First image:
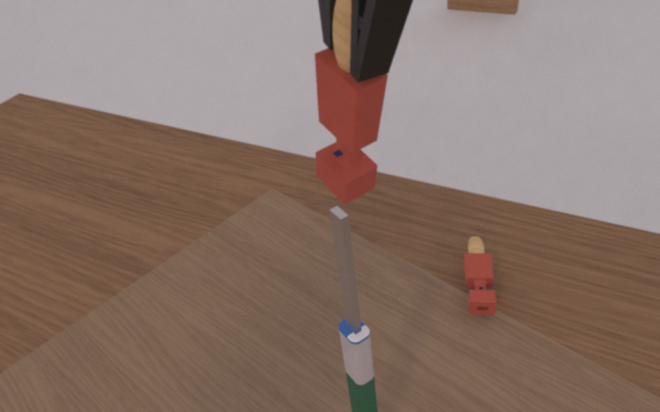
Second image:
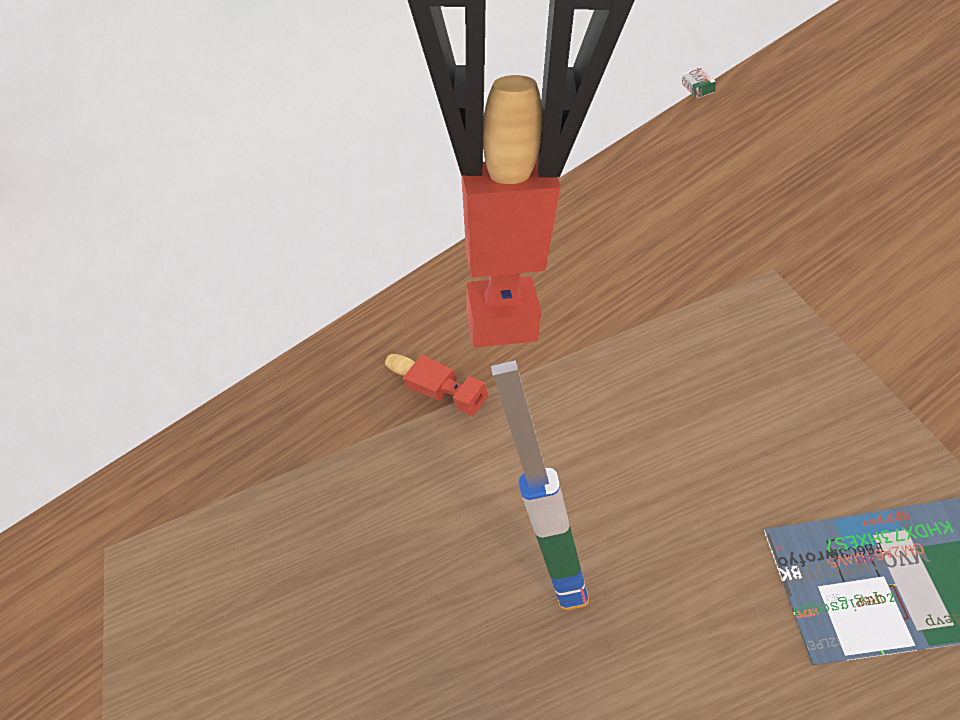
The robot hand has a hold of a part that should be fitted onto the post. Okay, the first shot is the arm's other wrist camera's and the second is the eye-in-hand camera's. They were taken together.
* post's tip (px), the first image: (338, 212)
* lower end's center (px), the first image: (345, 181)
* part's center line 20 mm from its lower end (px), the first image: (347, 131)
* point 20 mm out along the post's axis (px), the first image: (332, 160)
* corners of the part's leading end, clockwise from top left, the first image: (314, 174), (345, 158), (376, 188), (344, 205)
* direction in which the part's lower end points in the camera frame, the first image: [-0.01, 0.64, 0.77]
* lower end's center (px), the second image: (501, 326)
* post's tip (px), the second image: (504, 367)
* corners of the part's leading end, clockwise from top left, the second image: (466, 310), (529, 304), (538, 342), (473, 348)
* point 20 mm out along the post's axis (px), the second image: (487, 313)
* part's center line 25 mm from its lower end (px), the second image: (506, 243)
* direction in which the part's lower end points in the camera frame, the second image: [-0.01, 0.64, 0.77]
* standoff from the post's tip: 12.4 mm
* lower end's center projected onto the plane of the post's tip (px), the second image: (511, 358)
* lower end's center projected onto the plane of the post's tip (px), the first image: (348, 212)
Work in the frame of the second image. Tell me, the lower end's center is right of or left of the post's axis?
right
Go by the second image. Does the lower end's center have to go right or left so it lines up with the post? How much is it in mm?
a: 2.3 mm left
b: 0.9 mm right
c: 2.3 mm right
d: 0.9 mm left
a
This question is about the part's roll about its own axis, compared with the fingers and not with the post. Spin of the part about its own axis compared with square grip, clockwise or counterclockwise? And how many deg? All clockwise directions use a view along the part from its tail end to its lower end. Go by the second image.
9° counterclockwise
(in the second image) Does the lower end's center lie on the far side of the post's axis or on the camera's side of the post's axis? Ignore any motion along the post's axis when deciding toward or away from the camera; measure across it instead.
far side
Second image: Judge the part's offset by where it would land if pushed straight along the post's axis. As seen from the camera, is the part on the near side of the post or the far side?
far
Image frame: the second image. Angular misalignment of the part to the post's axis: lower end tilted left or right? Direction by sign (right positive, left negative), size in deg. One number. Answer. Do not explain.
-13
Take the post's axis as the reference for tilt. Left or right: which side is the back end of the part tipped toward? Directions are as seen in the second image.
Right
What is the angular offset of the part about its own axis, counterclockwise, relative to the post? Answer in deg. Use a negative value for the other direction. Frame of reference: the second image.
1
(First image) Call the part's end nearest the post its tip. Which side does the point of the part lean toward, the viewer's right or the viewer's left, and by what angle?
The viewer's left, 6°
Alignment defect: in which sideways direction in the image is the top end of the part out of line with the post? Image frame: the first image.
Right
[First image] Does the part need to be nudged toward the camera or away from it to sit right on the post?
Away from it
